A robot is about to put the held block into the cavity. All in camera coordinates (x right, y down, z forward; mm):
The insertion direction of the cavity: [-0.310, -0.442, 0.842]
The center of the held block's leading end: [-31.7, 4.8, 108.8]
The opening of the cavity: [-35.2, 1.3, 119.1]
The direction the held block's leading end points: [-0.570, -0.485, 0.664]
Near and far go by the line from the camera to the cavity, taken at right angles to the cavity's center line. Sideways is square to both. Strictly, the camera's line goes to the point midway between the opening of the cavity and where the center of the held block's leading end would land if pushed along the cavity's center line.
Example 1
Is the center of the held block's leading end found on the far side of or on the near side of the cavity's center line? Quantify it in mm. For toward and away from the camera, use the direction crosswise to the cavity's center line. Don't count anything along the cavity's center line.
1.7 mm to the near side

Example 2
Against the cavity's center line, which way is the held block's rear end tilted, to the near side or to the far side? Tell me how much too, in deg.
7° to the far side

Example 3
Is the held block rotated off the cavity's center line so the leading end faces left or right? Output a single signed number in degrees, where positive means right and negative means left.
-17
